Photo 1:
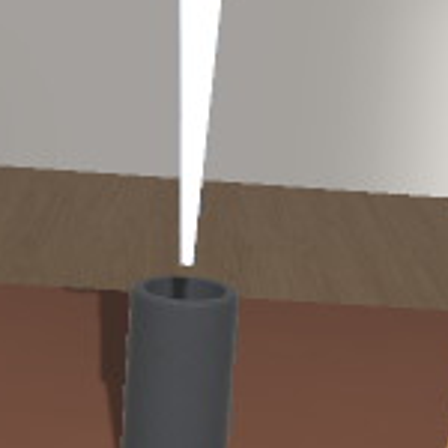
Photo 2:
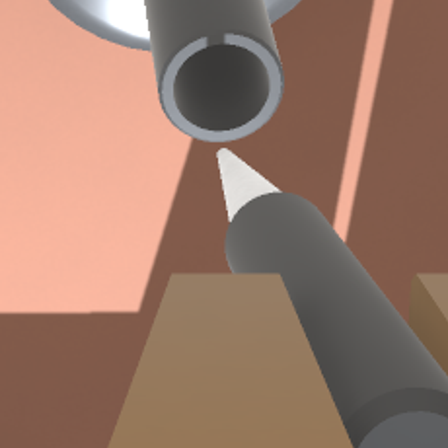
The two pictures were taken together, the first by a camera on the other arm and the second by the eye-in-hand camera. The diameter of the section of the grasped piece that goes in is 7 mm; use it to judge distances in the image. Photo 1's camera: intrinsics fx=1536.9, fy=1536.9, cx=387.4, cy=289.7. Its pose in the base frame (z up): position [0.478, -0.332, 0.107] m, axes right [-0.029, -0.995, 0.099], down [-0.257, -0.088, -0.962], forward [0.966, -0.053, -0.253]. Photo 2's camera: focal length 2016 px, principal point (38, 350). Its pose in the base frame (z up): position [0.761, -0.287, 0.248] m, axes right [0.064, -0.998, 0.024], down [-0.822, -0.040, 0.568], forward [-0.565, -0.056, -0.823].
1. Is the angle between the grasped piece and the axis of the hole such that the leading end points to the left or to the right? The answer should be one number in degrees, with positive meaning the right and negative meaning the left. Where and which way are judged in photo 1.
+1

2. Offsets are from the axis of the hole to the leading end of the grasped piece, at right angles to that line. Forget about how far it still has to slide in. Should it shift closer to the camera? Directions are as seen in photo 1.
No

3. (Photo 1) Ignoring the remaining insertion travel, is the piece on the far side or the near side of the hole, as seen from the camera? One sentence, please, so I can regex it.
It is on the near side.

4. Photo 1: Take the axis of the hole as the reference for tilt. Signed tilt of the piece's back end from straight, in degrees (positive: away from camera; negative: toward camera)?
+21°
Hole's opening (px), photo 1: (185, 288)
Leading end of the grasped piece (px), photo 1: (186, 264)
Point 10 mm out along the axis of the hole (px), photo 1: (190, 210)
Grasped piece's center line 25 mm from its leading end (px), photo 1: (197, 60)
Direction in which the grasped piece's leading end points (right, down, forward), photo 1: [-0.04, 0.99, -0.10]
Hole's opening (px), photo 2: (221, 88)
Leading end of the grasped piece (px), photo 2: (223, 154)
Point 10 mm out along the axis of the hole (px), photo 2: (231, 133)
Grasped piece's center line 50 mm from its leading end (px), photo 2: (278, 245)
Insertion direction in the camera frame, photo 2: [-0.02, -0.57, 0.82]
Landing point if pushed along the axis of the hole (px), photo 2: (219, 133)
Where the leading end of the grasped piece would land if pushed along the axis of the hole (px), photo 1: (184, 300)
